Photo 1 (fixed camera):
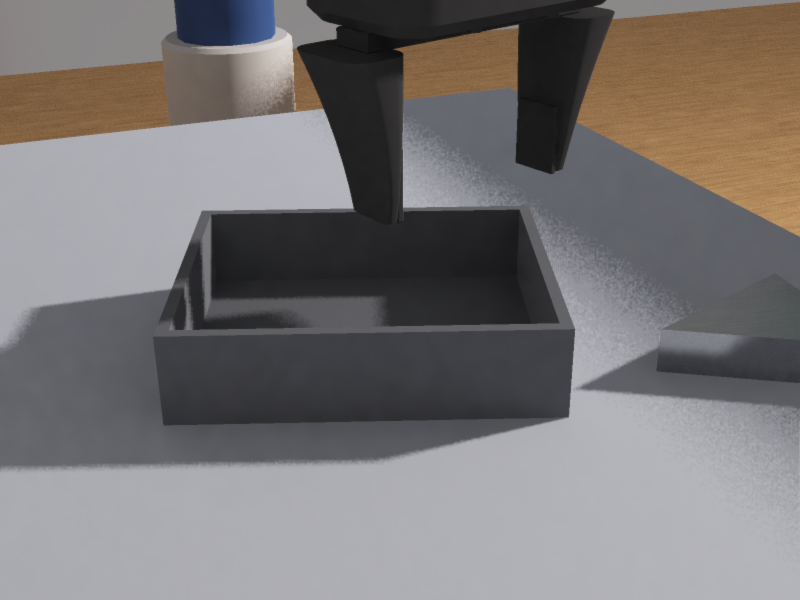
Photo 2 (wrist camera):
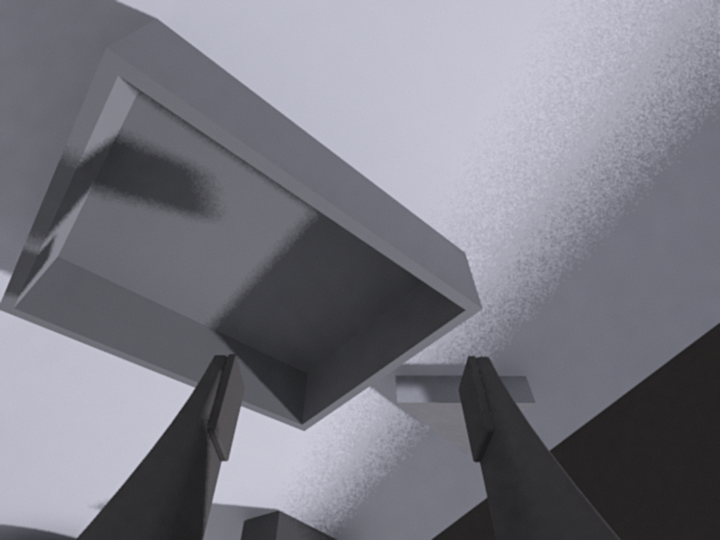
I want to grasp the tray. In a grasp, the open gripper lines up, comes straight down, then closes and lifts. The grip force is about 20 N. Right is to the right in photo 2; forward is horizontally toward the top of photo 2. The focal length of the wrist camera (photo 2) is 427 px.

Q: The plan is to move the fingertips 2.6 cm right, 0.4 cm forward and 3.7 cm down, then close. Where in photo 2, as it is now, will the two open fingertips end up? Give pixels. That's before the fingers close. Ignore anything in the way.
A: [328, 281] and [513, 283]

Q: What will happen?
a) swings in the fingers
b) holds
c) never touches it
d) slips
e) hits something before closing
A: b

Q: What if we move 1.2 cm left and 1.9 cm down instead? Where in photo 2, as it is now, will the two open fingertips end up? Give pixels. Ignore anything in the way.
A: [217, 326] and [417, 327]

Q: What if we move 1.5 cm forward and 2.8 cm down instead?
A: [250, 276] and [453, 278]

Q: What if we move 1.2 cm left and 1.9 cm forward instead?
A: [187, 331] and [431, 332]

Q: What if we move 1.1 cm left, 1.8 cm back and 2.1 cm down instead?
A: [233, 353] and [417, 354]
